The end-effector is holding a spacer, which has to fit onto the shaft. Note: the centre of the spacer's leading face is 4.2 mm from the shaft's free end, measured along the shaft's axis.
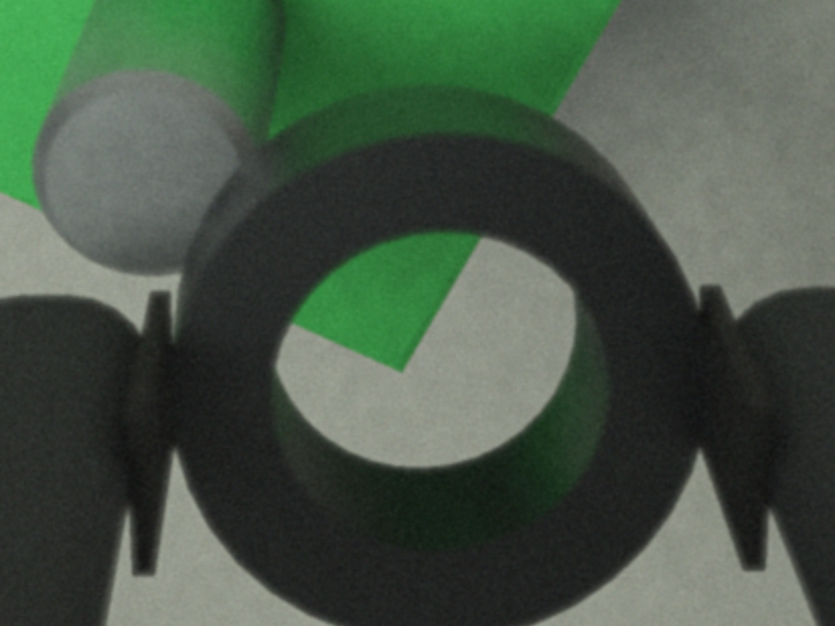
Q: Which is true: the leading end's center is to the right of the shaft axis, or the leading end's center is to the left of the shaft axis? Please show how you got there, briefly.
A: Leading end at (422, 323), shaft at (143, 182)
Gap along the axis ≈ 4.2 mm
Pushed straight on, it lands at (422, 290)
Its miss has a component of 290.7 px to the right
Scale that way ≈ 15.1 px/mm
Offset = 290.7 / 15.1 = 19.3 mm
So: right
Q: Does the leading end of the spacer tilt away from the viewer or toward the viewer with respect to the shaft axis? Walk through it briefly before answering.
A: Leading end at (422, 323)
10 mm back along its center line: (438, 385)
If it were straight, that would be at (423, 411)
The difference has a component of 25.6 px toward the viewer
At about 14.46 px/mm, that's 25.6 / 14.46 = 1.8 mm
Its back end leans asin(1.8 / 10) = 10° that way, so its leading end points away from the viewer
So: away
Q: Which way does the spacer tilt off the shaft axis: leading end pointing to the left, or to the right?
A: left
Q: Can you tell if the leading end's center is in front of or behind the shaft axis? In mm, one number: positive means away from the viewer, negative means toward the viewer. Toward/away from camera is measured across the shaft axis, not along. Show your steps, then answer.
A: Leading end at (422, 323), shaft at (143, 182)
Gap along the axis ≈ 4.2 mm
Pushed straight on, it lands at (422, 290)
Its miss has a component of 69.9 px away from the viewer
Scale that way ≈ 13.39 px/mm
Offset = 69.9 / 13.39 = 5.2 mm
So: 5.2
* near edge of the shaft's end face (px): (153, 92)
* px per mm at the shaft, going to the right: 15.2
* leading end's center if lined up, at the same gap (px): (135, 212)
